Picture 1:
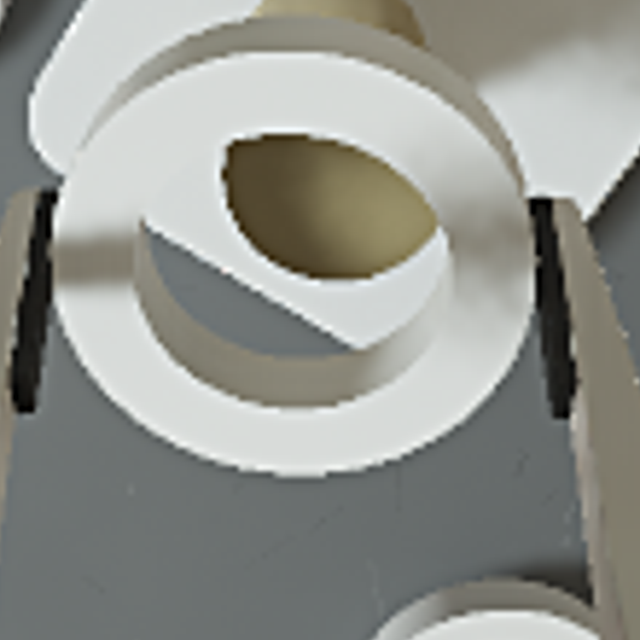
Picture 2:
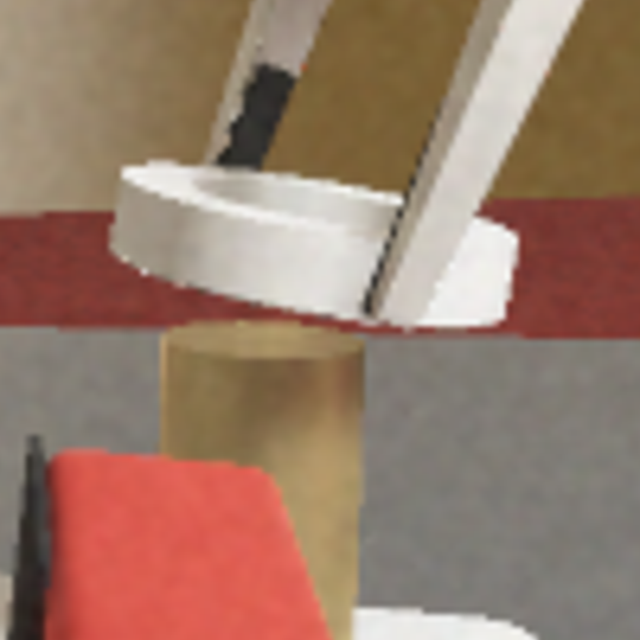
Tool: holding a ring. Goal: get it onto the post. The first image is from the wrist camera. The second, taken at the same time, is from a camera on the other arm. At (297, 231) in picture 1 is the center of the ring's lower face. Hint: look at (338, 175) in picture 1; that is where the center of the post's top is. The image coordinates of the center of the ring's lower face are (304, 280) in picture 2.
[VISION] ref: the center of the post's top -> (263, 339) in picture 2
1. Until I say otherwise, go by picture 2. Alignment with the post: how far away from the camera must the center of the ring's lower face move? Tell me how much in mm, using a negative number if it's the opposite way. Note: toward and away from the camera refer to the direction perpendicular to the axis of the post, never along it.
2.4

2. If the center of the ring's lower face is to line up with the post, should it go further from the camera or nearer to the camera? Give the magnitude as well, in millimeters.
Further, 2.4 mm

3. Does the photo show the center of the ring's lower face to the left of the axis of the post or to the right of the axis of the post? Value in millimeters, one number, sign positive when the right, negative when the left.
4.4

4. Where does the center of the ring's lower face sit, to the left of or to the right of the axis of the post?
Right

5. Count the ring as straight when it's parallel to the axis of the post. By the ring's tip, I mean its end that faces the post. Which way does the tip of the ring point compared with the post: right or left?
Left

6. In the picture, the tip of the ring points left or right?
left
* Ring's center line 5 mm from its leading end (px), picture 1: (294, 257)
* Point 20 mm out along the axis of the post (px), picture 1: (343, 253)
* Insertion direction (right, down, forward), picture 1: [-0.09, -0.41, 0.91]
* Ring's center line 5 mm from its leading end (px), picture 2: (312, 237)
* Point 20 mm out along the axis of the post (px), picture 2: (268, 164)
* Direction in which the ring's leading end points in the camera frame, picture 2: [-0.15, 0.98, 0.12]
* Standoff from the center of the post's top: 7.4 mm
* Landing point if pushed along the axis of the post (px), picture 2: (302, 345)
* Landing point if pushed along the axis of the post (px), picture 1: (297, 203)

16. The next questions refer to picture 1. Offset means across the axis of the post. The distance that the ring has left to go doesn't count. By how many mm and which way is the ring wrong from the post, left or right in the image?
4.2 mm left

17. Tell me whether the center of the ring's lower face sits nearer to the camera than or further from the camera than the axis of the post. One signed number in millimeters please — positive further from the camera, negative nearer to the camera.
2.9
